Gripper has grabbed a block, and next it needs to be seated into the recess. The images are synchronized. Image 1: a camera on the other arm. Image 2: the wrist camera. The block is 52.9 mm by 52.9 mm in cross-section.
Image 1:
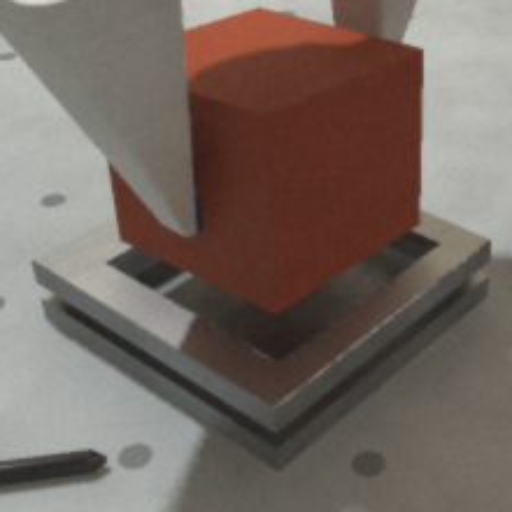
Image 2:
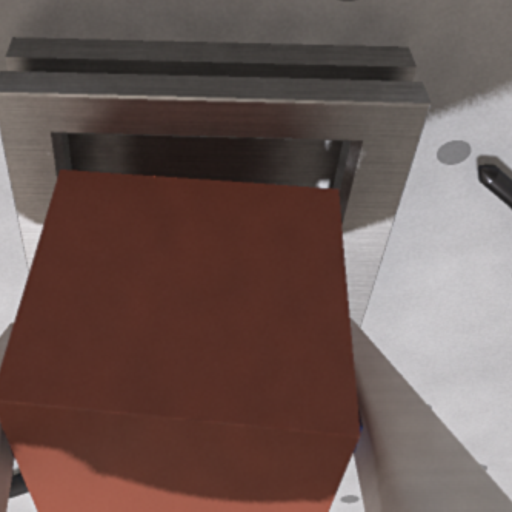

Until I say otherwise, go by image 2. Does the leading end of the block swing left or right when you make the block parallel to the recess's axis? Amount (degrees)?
4 degrees left
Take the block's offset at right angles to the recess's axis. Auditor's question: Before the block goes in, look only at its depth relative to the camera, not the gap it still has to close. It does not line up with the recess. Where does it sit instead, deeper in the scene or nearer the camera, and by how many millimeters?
Deeper in the scene, 2 mm
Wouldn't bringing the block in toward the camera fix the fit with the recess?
Yes
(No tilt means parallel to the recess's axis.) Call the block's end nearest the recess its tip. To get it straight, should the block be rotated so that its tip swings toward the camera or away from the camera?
Away from the camera
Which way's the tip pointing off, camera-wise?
Toward the camera.
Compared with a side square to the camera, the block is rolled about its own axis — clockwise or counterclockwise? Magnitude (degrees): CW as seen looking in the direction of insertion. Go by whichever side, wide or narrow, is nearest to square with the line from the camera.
3 degrees counterclockwise
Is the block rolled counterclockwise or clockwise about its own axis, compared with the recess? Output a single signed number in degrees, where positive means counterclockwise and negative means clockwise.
1
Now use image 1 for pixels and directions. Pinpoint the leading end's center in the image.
(272, 233)
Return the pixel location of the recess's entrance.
(276, 253)
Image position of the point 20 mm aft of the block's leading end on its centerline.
(268, 160)
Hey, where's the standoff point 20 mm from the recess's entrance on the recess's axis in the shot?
(270, 185)
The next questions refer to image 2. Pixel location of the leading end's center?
(195, 262)
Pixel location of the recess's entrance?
(200, 240)
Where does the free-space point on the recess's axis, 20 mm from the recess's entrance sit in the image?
(200, 317)
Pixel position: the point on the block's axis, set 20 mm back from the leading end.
(187, 345)
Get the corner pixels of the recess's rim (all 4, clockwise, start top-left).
(59, 138), (352, 146), (312, 320), (82, 312)
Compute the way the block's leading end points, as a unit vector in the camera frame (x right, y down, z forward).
[0.11, -0.69, 0.71]
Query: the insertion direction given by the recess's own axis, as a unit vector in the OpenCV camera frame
[0.04, -0.66, 0.75]
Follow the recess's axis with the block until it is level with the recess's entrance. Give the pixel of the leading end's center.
(195, 244)
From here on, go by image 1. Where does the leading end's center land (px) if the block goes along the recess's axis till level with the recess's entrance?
(274, 248)
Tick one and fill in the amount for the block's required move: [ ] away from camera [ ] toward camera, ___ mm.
Toward camera, 2 mm
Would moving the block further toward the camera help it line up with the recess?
Yes
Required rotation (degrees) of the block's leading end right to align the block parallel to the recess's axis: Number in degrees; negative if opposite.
1
